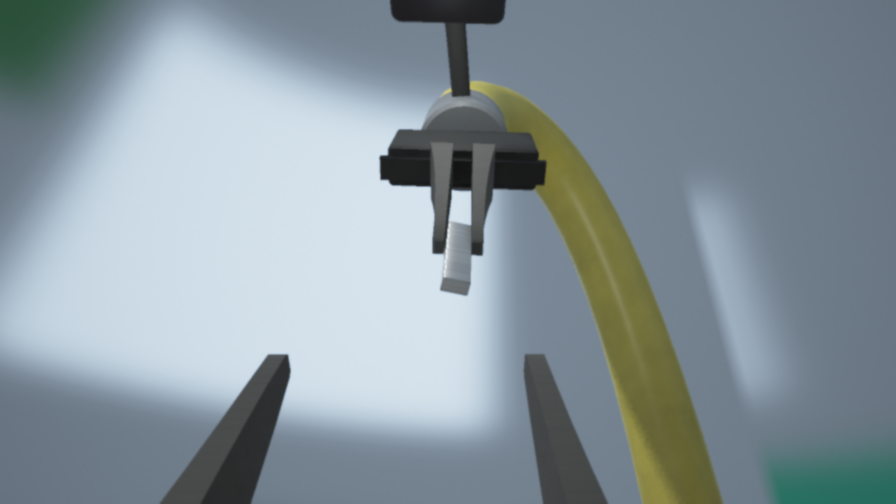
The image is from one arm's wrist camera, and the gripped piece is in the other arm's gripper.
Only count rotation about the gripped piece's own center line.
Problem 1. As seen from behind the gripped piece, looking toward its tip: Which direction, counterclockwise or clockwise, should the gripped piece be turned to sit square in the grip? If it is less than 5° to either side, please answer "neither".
clockwise

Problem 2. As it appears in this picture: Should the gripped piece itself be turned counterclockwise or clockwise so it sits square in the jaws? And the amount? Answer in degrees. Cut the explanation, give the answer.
11.1° counterclockwise
